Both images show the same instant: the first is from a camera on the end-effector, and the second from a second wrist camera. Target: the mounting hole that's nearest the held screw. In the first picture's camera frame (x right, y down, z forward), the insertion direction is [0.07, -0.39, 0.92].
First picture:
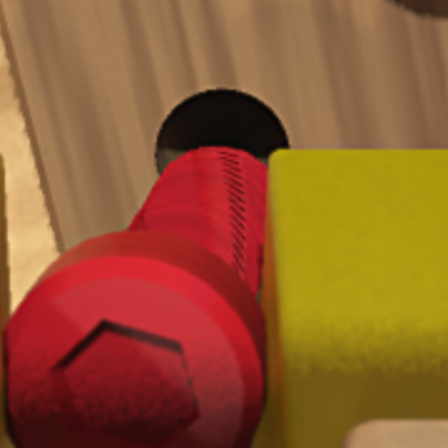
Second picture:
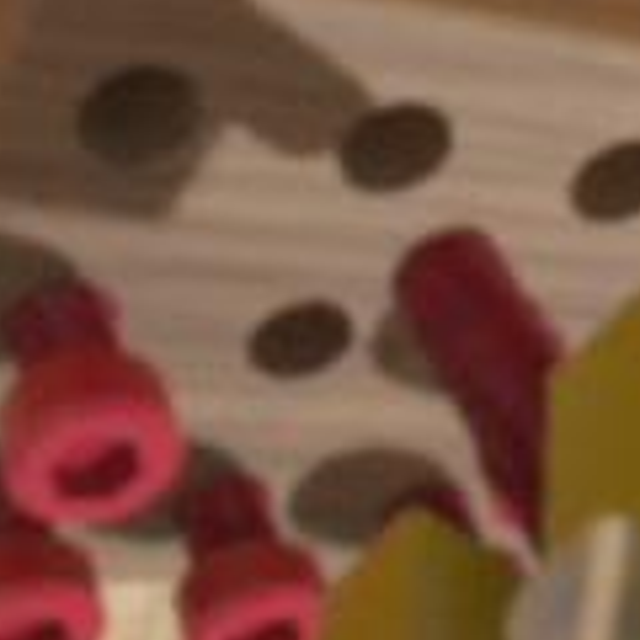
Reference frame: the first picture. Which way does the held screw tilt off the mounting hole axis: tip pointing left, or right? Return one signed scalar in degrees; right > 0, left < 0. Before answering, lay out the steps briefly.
Tip at [218, 210]
30 mm back along its center line: [138, 365]
If it were straight, that would be at [189, 400]
The difference has a component of 55.7 px left
At about 21.39 px/mm, that's 55.7 / 21.39 = 2.6 mm
Its tail end leans asin(2.6 / 30) = 5° that way, so its tip points right
Answer: 5
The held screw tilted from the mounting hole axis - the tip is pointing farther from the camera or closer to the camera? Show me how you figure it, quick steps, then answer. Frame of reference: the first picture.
Tip at [218, 210]
30 mm back along its center line: [138, 365]
If it were straight, that would be at [189, 400]
The difference has a component of 26.0 px closer to the camera
At about 19.88 px/mm, that's 26.0 / 19.88 = 1.3 mm
Its tail end leans asin(1.3 / 30) = 2° that way, so its tip points farther from the camera
Answer: Farther
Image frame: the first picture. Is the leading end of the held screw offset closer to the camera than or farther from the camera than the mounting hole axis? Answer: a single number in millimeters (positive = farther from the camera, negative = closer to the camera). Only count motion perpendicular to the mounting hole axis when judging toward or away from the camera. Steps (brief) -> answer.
The first picture: tip at [218, 210], mounting hole at [222, 155]
The second picture: tip at [442, 267], mounting hole at [395, 149]
Let g be the gap along the axis, d the offset away from the first picture's camera, and s the offset to the right in the first picture
s ≈ 0.2 mm
In the first picture it looks 3.2 mm out along the axis: 0.28 g + 0.96 d = 3.2
In the second picture it looks 8.4 mm out along the axis: 0.69 g - 0.63 d + 0.35 s = 8.4
Solving: g = 11.9 mm, d = -0.1 mm
Answer: -0.1
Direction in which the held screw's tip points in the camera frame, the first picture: [0.15, -0.34, 0.93]
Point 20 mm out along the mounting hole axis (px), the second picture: [481, 352]
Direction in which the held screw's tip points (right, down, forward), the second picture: [-0.43, -0.75, 0.50]
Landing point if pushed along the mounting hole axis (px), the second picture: [394, 151]
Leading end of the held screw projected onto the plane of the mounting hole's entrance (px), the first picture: [226, 154]
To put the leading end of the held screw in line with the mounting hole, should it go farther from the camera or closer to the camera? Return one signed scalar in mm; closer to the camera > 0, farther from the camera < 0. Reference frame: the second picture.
0.2
